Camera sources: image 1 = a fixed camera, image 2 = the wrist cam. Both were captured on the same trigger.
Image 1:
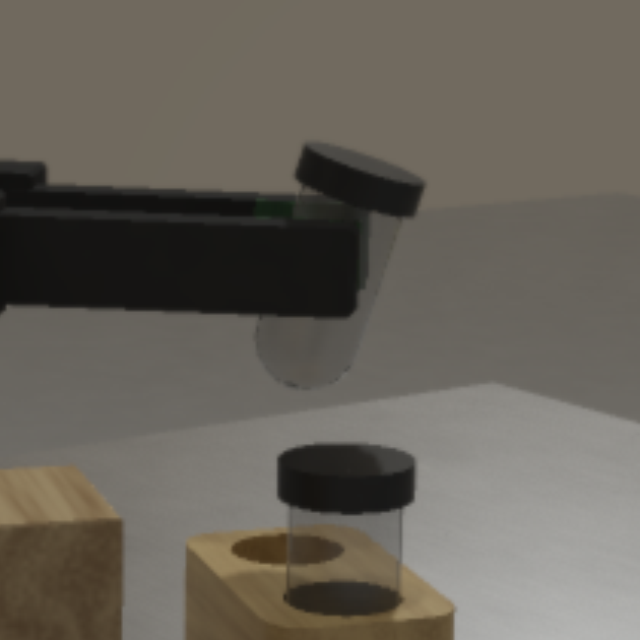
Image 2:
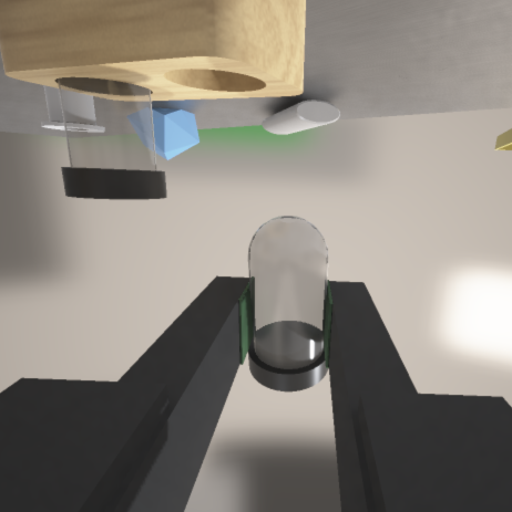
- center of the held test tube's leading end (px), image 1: (291, 385)
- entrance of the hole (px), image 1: (287, 549)
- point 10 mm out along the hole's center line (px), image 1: (288, 509)
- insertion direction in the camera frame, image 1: [-0.04, 0.98, 0.21]
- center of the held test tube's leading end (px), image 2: (288, 219)
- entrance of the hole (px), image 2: (216, 81)
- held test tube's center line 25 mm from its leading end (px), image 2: (288, 288)
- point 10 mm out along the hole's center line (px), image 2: (217, 121)
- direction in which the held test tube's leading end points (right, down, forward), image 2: [0.03, -0.81, -0.59]
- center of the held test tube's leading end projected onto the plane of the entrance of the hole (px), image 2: (291, 83)
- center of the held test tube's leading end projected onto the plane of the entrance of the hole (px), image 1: (288, 526)

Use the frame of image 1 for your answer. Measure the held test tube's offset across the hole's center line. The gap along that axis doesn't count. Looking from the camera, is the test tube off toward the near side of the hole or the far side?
Far side

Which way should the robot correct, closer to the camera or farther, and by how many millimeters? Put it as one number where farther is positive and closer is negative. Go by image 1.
-20.9 mm

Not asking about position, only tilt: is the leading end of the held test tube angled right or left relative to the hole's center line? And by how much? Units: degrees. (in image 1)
16.6° left

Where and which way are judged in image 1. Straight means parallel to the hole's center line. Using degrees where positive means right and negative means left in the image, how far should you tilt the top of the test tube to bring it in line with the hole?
-16.6°
